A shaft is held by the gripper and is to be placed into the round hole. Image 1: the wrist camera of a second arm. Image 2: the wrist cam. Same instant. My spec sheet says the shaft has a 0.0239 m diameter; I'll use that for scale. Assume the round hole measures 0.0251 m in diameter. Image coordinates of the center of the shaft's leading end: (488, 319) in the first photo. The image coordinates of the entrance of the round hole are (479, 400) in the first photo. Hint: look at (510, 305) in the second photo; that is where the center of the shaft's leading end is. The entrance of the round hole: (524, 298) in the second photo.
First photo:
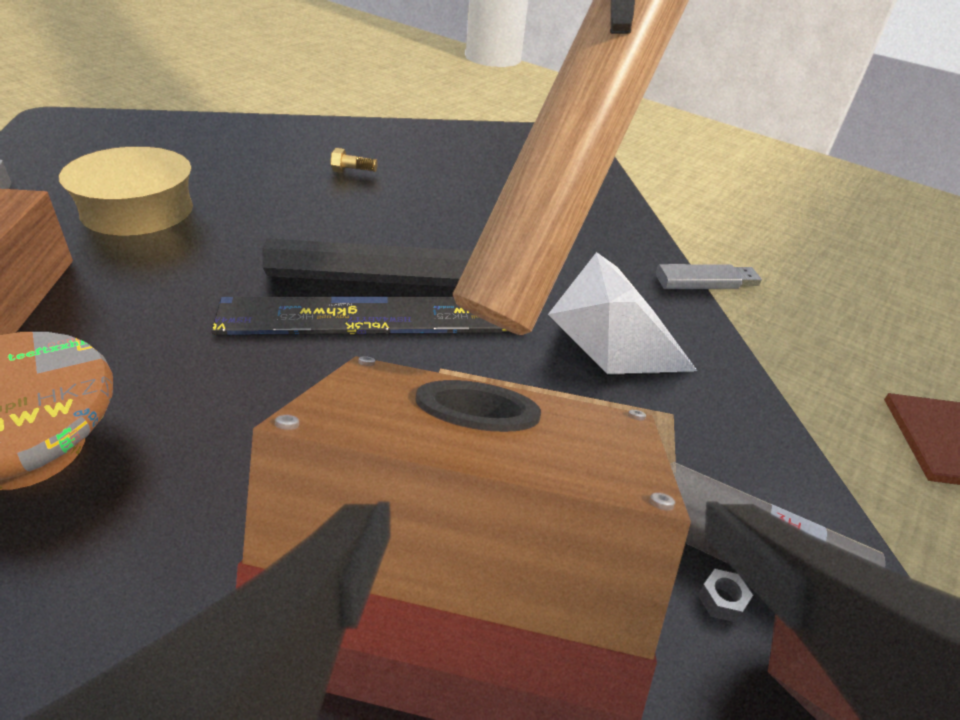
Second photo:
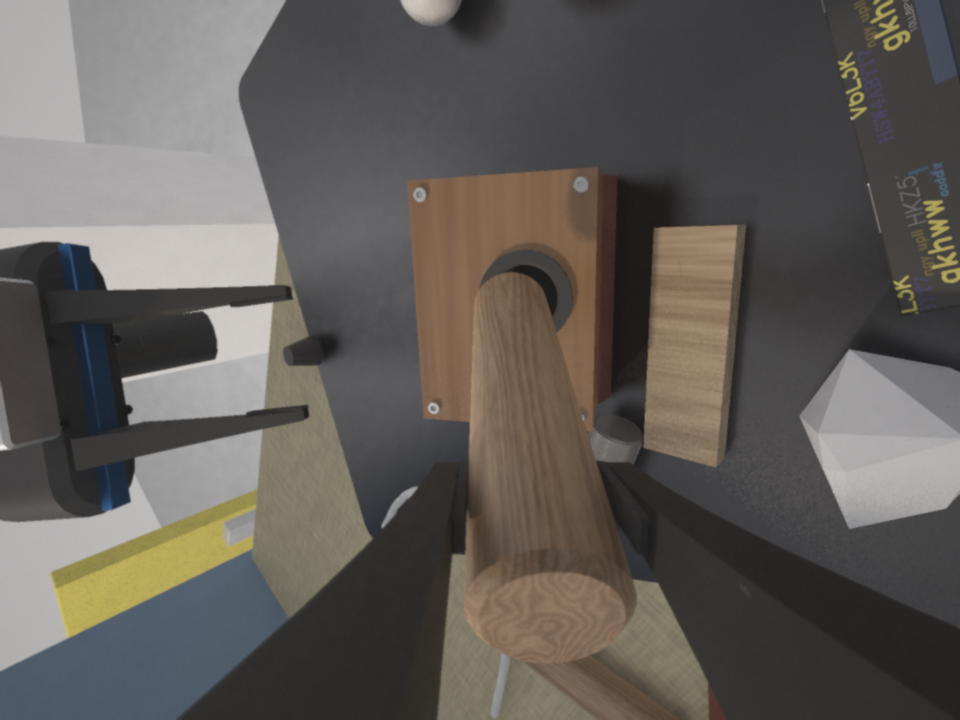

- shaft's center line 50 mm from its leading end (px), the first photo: (566, 155)
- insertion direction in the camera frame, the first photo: [-0.16, 0.95, 0.25]
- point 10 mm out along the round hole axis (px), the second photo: (518, 302)
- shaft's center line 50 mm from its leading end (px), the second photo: (520, 385)
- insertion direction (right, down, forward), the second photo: [0.28, -0.25, 0.93]
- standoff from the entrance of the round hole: 23 mm
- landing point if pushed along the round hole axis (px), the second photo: (524, 295)
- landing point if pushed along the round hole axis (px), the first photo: (475, 399)
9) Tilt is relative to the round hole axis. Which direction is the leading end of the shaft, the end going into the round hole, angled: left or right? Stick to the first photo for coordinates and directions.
left
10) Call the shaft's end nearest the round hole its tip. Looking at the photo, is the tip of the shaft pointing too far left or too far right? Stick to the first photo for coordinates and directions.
It's pointing too far left.
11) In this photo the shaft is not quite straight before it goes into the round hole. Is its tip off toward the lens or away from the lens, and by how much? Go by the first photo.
Toward the lens, 15°
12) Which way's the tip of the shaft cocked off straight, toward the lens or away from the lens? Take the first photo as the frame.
Toward
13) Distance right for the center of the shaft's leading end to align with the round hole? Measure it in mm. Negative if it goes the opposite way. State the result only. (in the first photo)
1
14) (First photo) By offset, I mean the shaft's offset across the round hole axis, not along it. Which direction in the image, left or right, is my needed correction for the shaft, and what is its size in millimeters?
Right, 1 mm
